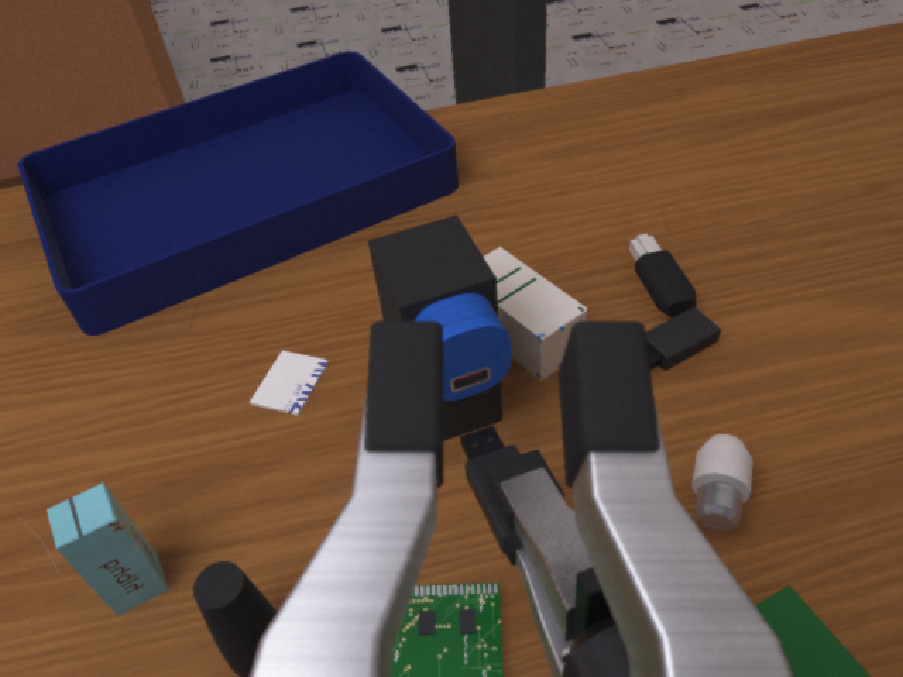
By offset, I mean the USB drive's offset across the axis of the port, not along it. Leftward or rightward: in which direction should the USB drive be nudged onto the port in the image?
Rightward
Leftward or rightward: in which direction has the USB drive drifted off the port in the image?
Leftward
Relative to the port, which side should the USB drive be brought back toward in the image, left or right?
Right
